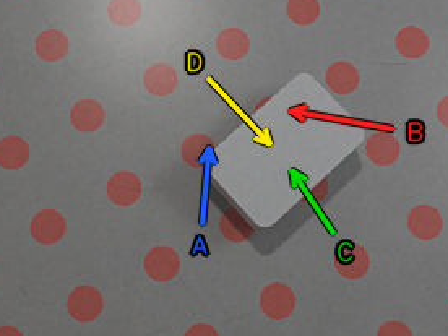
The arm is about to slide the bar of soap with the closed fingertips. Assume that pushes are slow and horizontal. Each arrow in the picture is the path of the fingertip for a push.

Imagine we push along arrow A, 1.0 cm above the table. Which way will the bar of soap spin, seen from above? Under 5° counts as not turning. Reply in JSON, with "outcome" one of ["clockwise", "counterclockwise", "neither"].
{"outcome": "clockwise"}
